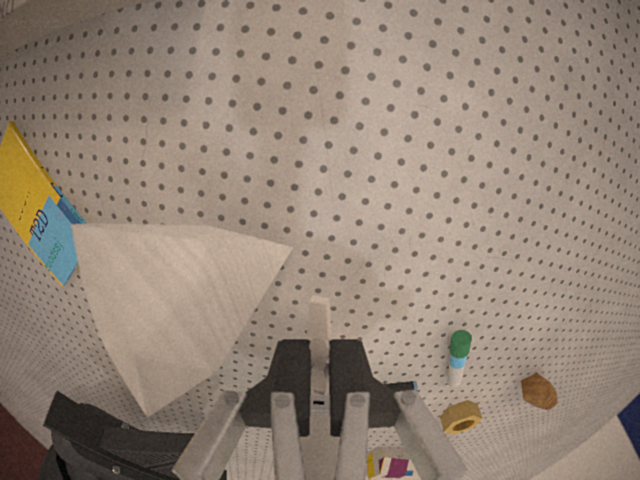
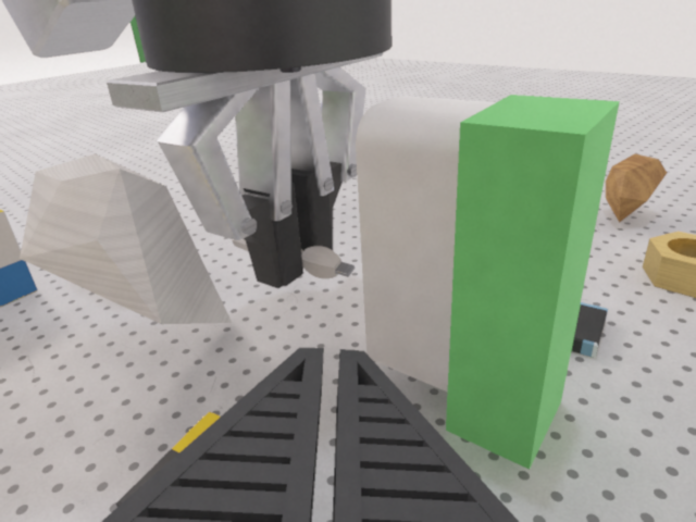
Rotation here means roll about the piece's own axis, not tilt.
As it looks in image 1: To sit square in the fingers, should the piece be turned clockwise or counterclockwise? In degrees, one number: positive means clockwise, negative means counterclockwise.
-18
